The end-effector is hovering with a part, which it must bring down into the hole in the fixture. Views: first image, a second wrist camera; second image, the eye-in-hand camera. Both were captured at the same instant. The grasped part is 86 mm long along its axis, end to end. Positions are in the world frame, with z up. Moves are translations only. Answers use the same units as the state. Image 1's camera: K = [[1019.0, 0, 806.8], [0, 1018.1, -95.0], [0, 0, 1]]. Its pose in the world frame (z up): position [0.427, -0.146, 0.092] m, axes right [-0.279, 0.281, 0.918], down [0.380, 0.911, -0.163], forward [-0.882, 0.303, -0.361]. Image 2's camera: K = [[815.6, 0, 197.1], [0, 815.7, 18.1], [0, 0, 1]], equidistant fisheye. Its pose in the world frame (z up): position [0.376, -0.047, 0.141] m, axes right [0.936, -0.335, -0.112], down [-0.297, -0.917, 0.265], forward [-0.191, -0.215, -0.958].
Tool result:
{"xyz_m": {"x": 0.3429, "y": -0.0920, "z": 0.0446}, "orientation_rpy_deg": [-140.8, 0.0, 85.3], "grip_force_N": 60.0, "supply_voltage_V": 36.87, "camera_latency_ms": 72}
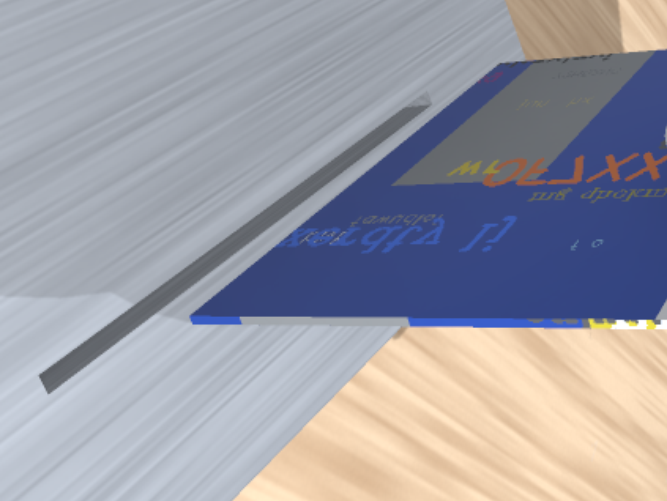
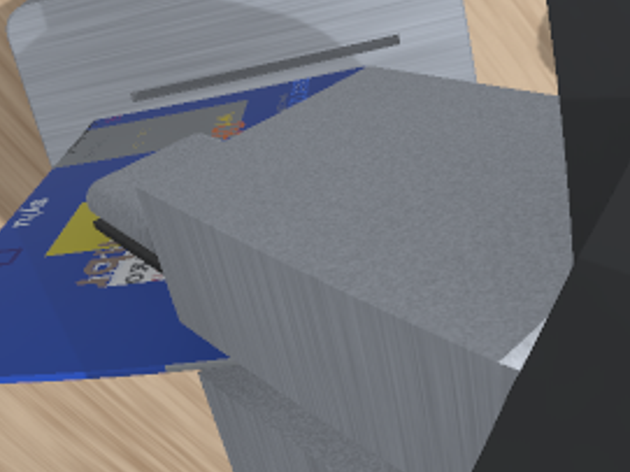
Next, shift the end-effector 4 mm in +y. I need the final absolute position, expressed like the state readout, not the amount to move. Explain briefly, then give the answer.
Now at {"x": 0.3429, "y": -0.0920, "z": 0.0446}
Move by {"x": 0.0000, "y": 0.0040, "z": 0.0000}
x: 0.3429 + 0.0000 = 0.3429
y: -0.0920 + 0.0040 = -0.0880
z: 0.0446 + 0.0000 = 0.0446
Answer: {"x": 0.3429, "y": -0.0880, "z": 0.0446}
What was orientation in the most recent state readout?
[-140.8, 0.0, 85.3]
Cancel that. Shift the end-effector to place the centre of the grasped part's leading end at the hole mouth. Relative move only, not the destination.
{"x": 0.0071, "y": 0.0002, "z": -0.0090}
